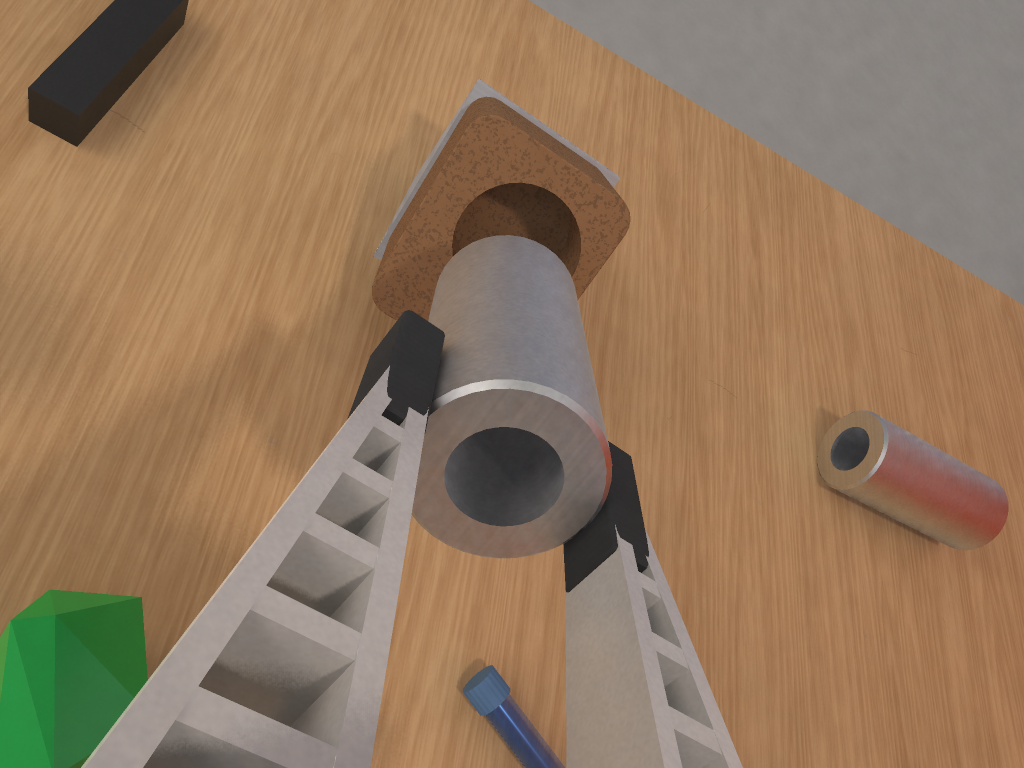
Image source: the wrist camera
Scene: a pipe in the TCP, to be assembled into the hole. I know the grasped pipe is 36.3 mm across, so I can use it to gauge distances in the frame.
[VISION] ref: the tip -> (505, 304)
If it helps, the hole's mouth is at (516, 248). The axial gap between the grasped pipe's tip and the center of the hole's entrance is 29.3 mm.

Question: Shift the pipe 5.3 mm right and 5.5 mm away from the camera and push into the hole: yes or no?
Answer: No. That move goes the wrong way. Tilt the pipe's tail end 2.7° right, pivoting on its tip. Shift the pipe 5.3 mm right and 5.5 mm towards the camera. Then guide it straight in.
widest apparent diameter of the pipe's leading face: 142 px
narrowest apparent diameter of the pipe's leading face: 131 px
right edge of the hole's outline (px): (580, 238)
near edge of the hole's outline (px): (507, 183)
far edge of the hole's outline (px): (525, 308)
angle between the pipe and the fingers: 3.4°
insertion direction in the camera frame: [-0.05, -0.44, 0.90]
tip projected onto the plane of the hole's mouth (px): (501, 269)
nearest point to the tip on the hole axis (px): (523, 280)
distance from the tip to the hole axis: 7.6 mm
